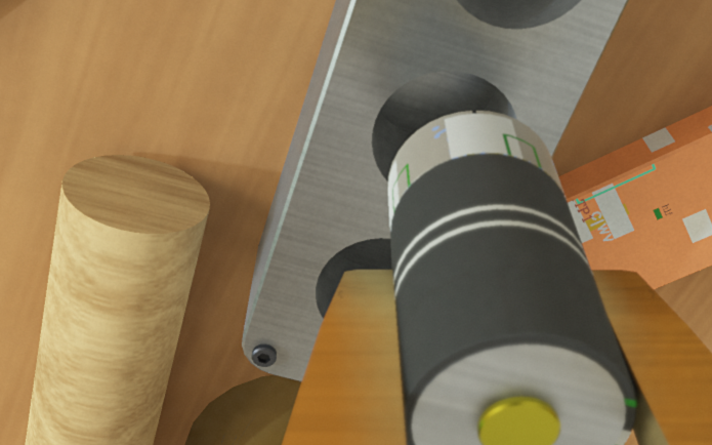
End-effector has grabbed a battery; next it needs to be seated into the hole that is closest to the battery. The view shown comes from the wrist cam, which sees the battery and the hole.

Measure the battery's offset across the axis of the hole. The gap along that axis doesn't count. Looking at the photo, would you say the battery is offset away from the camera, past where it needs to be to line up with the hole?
No
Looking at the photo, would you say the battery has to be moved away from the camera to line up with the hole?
Yes
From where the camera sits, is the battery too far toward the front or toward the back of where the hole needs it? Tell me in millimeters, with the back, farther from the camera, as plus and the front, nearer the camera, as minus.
-3.3 mm
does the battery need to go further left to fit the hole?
yes
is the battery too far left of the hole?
no
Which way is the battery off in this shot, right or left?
It's off to the right.
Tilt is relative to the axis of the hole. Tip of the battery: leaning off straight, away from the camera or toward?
Toward
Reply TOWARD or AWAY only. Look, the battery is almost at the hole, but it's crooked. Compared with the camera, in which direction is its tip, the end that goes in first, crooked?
TOWARD
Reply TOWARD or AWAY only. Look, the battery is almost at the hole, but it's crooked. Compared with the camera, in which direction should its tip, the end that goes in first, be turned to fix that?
AWAY
